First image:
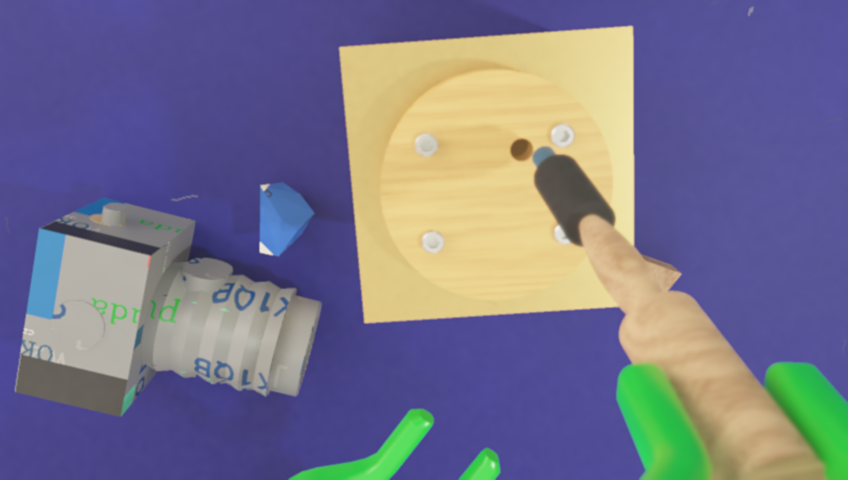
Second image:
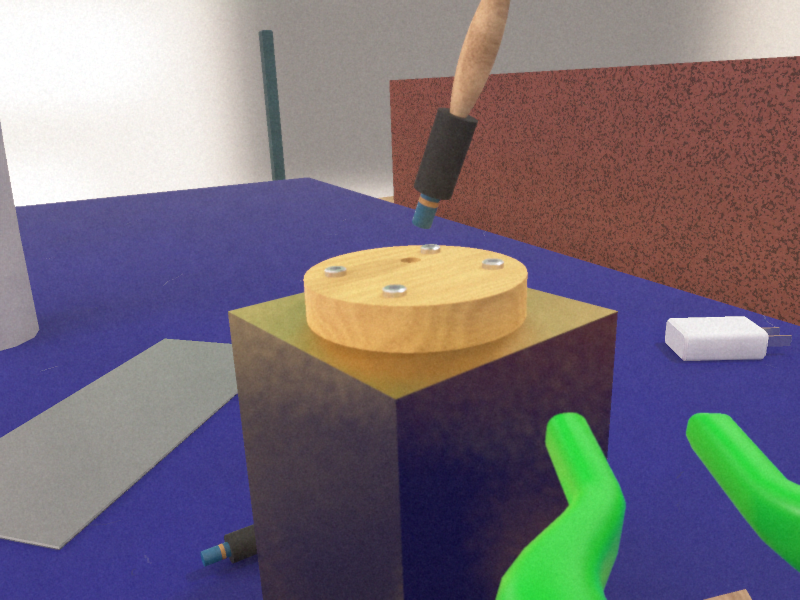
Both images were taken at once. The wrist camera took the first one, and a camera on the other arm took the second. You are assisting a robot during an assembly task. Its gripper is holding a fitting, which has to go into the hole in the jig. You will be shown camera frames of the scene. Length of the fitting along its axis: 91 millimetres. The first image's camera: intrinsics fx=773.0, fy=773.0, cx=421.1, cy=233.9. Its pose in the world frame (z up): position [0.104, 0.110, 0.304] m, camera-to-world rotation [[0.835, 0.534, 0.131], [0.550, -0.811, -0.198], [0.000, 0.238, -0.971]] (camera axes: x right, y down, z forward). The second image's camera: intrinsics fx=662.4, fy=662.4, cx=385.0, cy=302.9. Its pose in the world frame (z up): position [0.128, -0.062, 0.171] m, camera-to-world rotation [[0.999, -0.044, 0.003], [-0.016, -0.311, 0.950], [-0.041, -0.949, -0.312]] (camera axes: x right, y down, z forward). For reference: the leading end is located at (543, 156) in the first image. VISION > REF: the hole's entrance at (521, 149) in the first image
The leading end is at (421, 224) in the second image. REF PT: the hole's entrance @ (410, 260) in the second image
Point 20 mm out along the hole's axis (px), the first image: (534, 162)
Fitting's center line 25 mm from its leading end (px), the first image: (582, 214)
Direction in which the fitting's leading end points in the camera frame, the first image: [-0.17, -0.52, 0.83]
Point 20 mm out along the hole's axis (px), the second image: (408, 182)
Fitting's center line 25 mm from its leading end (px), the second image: (452, 130)
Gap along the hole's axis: 8.7 mm
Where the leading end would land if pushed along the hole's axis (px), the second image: (422, 257)
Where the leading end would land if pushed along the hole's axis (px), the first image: (537, 150)

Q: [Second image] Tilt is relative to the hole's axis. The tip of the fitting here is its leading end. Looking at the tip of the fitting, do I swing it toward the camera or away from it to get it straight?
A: Toward

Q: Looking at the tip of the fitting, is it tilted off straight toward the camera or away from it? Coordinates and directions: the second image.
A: Away

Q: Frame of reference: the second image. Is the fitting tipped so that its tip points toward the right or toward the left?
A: Its tip points toward the left.

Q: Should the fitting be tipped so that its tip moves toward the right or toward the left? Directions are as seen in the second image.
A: Its tip should move toward the right.

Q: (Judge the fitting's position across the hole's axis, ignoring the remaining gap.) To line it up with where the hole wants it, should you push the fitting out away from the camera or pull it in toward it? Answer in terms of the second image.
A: Pull in

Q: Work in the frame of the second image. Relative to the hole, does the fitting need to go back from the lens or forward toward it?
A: Forward toward the lens, 2.0 mm.

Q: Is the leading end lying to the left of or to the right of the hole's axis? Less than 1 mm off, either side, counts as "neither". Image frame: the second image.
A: Right

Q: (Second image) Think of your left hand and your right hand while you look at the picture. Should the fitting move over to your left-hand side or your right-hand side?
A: It should move over to the left-hand side.
